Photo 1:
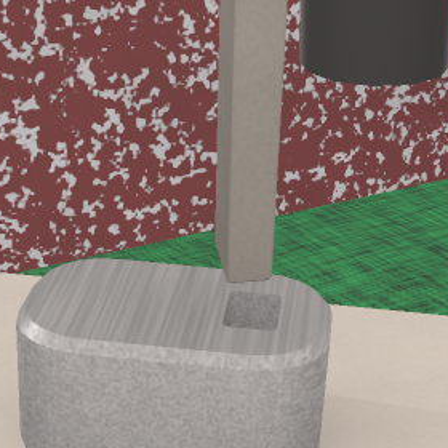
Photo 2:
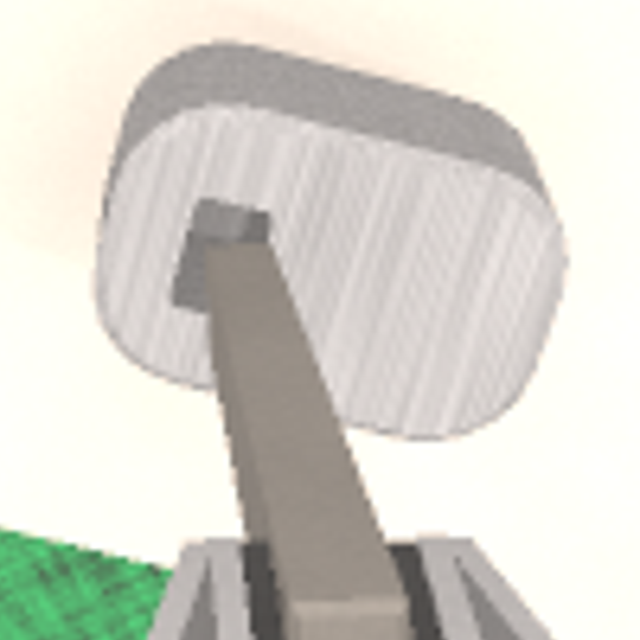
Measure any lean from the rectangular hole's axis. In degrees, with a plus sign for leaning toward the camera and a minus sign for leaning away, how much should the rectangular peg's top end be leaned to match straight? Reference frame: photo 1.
-12°
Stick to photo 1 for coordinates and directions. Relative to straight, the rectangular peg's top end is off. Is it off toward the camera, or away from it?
toward
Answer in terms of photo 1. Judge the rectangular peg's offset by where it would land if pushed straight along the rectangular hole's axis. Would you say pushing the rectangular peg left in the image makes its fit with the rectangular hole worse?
Yes
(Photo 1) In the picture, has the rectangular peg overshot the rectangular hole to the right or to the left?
It has overshot to the left.
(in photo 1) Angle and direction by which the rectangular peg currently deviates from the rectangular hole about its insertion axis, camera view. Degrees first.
17° counterclockwise
